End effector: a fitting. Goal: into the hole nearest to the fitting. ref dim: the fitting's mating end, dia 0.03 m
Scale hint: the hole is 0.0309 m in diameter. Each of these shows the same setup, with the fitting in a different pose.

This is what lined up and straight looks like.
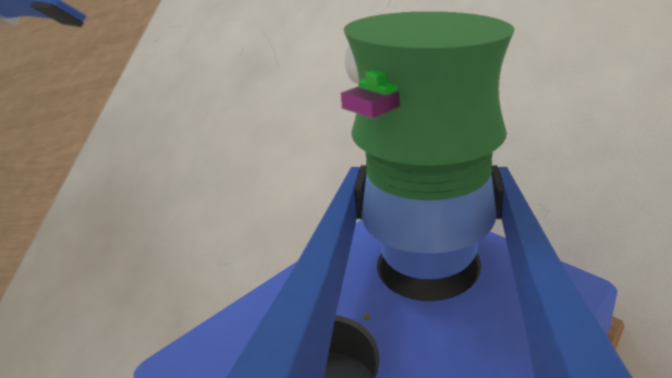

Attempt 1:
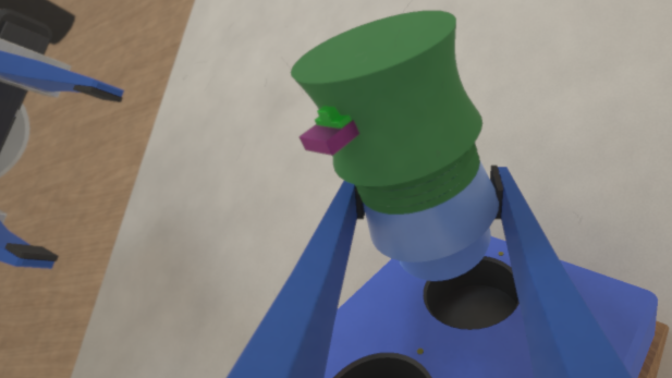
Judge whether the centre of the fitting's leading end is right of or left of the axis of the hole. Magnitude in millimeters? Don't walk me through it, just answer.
left, 6.7 mm
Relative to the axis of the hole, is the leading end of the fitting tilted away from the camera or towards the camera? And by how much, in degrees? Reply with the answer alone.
away, 2.0 degrees
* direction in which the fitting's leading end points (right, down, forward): [0.27, 0.84, 0.47]
